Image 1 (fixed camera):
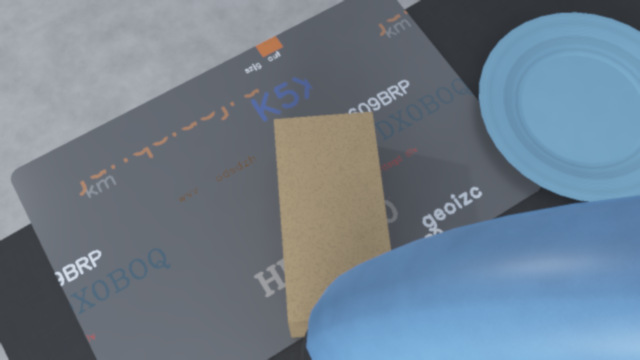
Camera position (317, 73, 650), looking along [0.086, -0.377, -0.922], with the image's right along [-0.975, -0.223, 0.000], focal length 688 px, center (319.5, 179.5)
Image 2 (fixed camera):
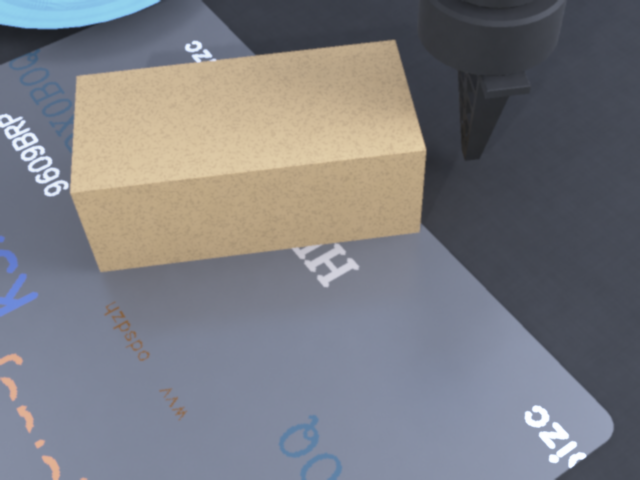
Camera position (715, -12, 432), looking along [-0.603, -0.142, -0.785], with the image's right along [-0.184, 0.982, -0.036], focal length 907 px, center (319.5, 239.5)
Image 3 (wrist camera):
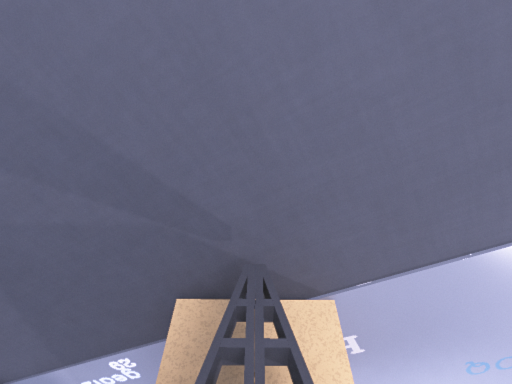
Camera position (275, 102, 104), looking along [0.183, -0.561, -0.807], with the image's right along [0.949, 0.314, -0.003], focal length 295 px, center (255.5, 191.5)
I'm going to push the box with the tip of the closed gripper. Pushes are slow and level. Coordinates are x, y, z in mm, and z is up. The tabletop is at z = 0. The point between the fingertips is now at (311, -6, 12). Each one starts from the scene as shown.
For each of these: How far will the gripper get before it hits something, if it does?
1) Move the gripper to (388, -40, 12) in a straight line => About 50 mm
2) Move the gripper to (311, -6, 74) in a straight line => All the way
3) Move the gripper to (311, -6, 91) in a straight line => All the way
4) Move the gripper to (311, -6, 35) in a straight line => All the way
